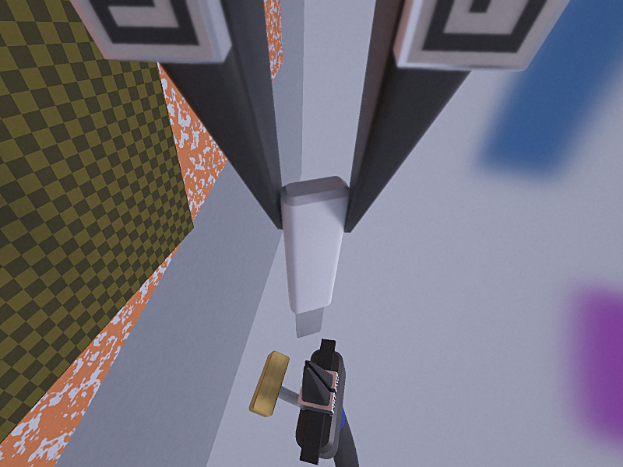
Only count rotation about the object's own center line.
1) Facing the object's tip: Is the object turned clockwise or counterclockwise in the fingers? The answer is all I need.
clockwise
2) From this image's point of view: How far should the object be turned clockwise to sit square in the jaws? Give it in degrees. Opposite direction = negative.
20
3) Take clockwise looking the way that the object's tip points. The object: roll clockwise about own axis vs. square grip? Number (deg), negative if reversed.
-20
